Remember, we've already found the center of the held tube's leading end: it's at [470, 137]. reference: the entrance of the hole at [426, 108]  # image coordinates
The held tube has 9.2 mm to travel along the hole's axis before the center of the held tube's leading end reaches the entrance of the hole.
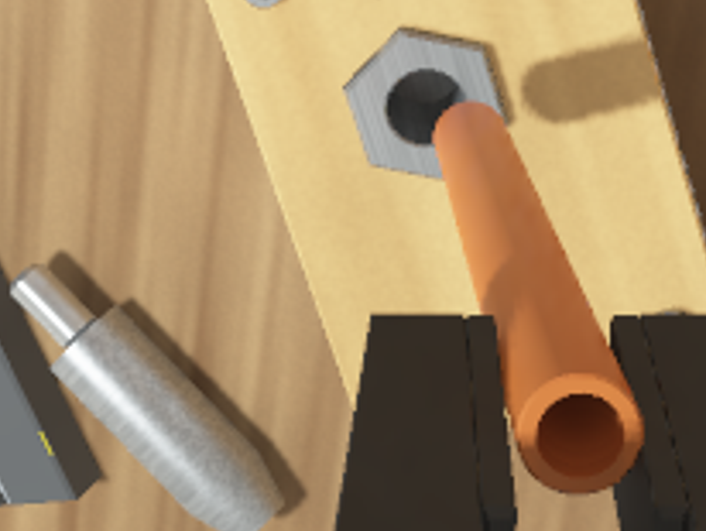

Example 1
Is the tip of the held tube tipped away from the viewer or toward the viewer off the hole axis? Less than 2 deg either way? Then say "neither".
away
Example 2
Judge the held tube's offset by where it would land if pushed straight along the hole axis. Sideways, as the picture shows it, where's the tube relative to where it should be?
Too far right
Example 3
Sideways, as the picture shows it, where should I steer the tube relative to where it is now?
Further left
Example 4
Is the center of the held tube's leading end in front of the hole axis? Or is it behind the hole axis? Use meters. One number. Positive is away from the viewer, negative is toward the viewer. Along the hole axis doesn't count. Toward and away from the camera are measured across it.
-0.0001
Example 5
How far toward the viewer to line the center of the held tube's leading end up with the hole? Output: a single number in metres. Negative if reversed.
-0.0001
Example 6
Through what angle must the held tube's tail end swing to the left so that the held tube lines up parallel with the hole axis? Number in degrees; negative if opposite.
2.2
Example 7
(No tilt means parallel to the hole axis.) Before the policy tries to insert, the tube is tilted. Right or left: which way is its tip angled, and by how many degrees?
Left, 2.2 degrees
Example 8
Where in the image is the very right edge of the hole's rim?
[465, 104]
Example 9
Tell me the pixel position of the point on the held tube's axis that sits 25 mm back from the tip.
[493, 199]
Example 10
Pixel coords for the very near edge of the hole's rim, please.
[422, 71]
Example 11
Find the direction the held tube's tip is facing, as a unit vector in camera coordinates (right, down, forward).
[-0.03, -0.19, 0.98]
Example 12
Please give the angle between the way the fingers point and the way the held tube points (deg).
11.3
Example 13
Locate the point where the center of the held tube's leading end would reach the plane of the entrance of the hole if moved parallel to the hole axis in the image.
[466, 103]
